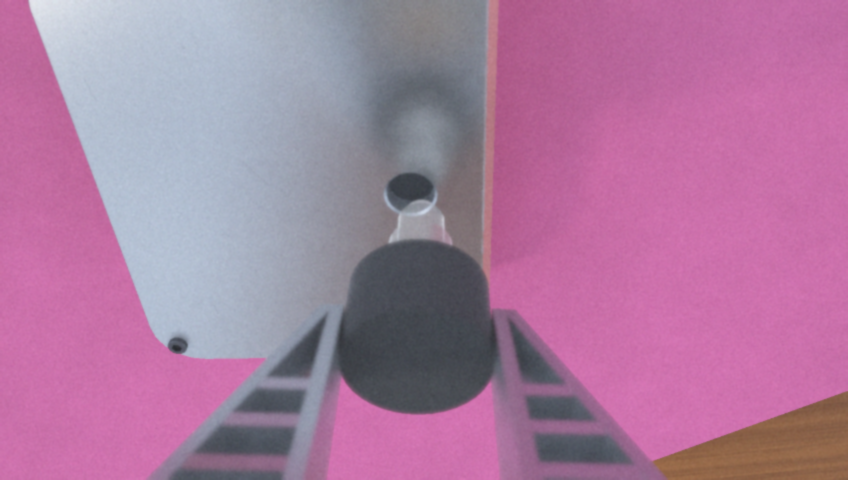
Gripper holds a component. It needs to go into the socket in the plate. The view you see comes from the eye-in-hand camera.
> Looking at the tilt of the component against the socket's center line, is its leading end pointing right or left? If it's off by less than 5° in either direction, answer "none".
none
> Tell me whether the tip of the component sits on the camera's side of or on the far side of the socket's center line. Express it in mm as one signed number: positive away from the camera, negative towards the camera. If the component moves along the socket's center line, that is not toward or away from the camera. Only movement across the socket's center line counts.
0.4
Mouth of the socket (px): (410, 194)
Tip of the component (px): (421, 212)
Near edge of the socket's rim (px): (411, 174)
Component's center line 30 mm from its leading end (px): (417, 325)
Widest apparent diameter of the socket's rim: 49 px
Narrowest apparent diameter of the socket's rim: 40 px
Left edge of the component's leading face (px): (406, 211)
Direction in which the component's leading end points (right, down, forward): [0.02, -0.63, 0.78]
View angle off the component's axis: 36°
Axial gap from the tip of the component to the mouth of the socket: 5.2 mm
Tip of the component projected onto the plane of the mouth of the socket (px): (421, 196)
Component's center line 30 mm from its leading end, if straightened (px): (418, 323)
